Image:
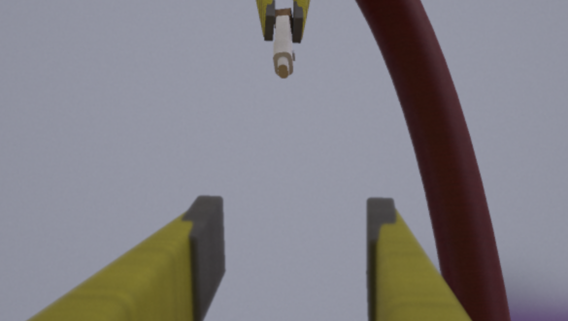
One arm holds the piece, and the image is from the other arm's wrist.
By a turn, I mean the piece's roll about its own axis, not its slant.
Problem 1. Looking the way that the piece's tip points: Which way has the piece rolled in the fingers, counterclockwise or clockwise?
Clockwise
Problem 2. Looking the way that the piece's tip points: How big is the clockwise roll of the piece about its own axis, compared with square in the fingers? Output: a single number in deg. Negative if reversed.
11
